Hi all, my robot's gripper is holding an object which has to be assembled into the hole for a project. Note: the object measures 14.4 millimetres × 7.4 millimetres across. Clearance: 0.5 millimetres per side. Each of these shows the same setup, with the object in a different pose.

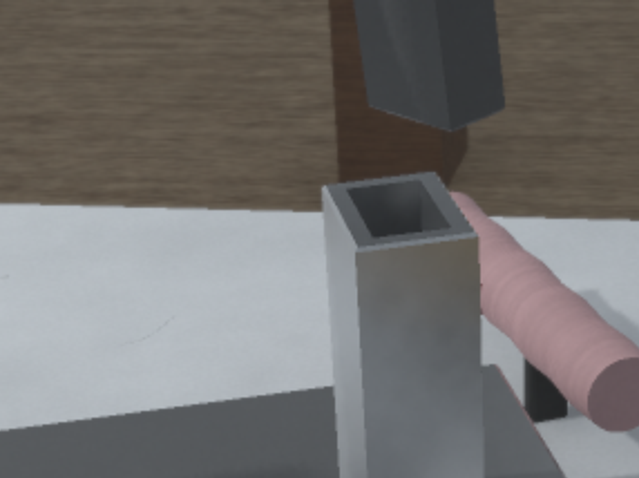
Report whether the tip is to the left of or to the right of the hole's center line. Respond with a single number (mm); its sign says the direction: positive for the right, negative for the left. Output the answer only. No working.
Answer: +4.6
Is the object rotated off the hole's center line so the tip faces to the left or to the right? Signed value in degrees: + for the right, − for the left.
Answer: +5
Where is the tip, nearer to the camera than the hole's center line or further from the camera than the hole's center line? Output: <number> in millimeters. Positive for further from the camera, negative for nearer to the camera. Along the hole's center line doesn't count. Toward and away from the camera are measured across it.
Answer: +3.1
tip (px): x=436, y=110
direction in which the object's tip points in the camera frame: [0.17, 0.84, 0.51]

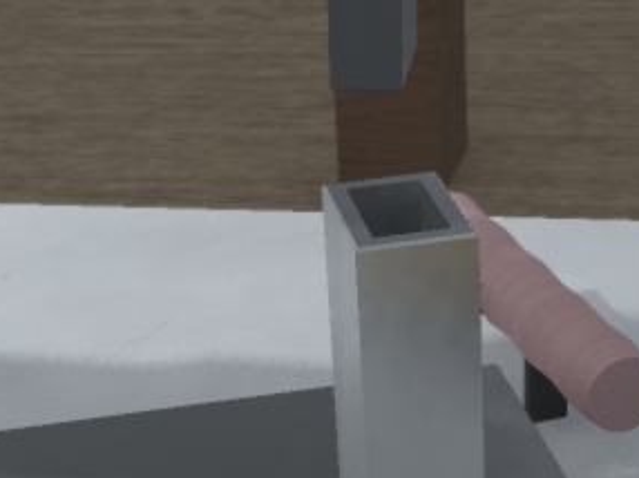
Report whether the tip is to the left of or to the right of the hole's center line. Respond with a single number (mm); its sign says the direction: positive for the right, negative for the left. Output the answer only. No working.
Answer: -1.8
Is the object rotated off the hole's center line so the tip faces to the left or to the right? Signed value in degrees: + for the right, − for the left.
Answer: -2
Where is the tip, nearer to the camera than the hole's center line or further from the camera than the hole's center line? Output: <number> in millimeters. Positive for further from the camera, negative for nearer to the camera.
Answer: -1.0
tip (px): x=374, y=70
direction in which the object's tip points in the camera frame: [0.05, 0.85, 0.52]
